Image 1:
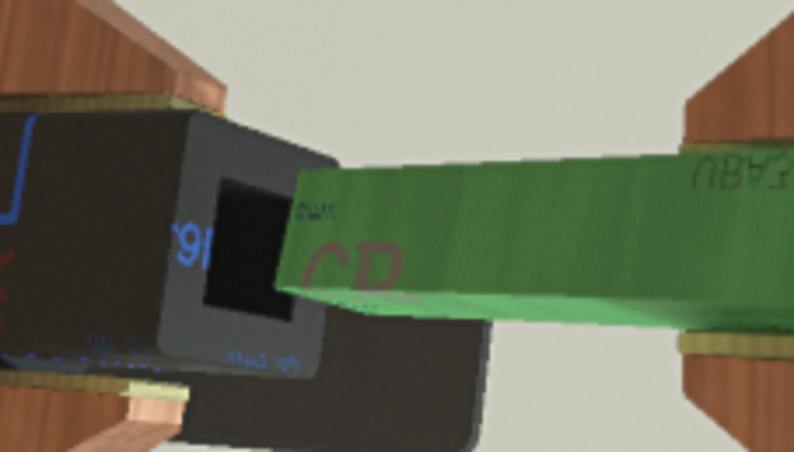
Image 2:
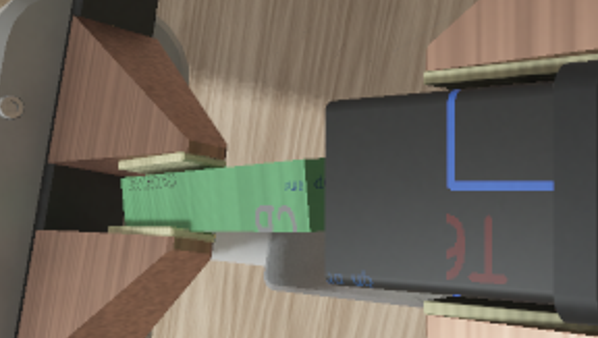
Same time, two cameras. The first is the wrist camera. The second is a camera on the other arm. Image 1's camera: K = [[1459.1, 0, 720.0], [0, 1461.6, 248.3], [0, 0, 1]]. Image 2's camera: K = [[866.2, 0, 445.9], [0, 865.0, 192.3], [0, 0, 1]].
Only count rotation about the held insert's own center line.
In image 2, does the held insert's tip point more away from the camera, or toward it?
toward

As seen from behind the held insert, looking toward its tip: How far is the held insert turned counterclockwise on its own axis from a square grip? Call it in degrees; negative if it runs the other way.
-14

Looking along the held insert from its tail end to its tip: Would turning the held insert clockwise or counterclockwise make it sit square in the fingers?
counterclockwise

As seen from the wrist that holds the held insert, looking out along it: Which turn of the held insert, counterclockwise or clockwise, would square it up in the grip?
counterclockwise
